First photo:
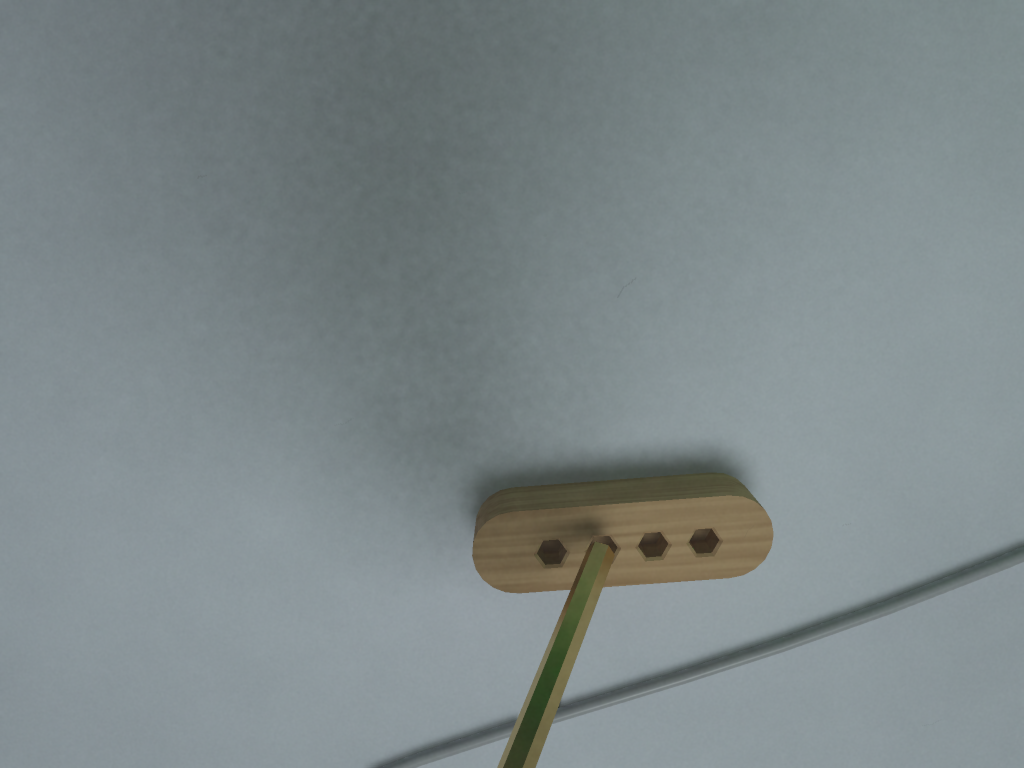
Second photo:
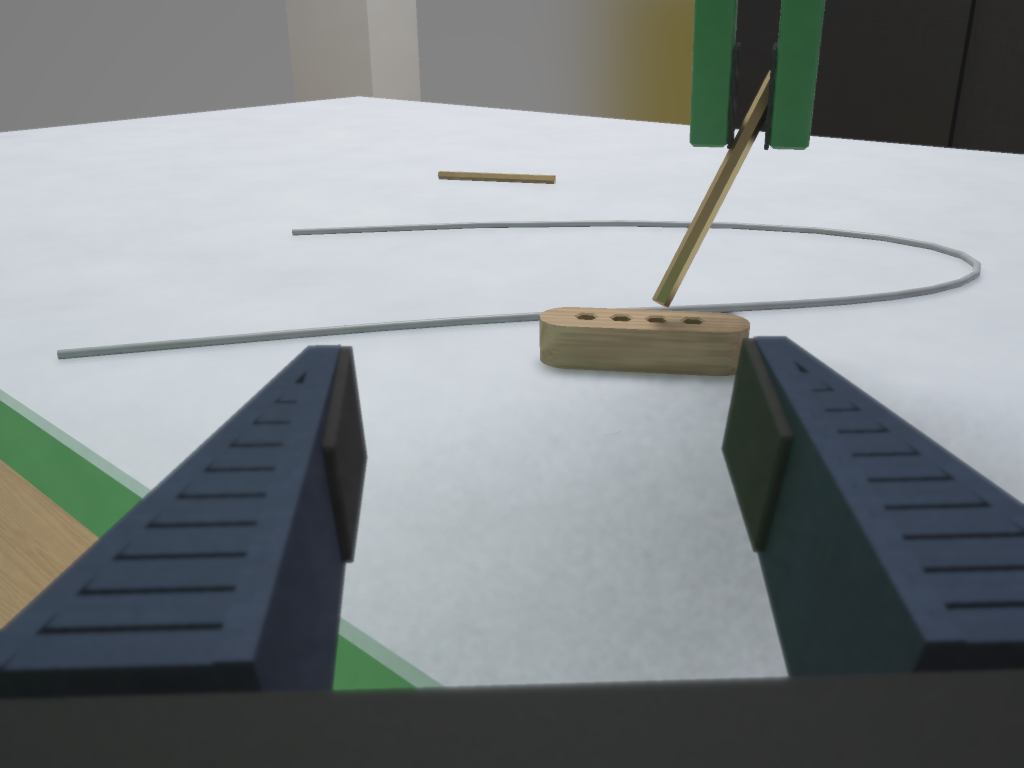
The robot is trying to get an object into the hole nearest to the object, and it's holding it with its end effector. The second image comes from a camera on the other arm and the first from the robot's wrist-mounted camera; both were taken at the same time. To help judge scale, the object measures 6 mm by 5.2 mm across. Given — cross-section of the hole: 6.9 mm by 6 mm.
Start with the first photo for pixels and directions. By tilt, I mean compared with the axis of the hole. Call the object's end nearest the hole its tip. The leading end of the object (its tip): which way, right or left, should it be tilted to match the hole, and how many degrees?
Left, 27.8°
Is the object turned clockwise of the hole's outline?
Yes.
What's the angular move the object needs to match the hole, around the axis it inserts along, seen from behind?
7.5 degrees counterclockwise
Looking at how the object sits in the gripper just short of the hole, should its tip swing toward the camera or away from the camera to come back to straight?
Its tip should swing 18.9° away from the camera.
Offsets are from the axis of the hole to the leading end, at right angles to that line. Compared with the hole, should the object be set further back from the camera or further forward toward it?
Further back
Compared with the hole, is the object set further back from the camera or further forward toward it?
Further forward
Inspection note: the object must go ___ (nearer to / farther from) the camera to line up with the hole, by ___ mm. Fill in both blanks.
Farther from, 3 mm
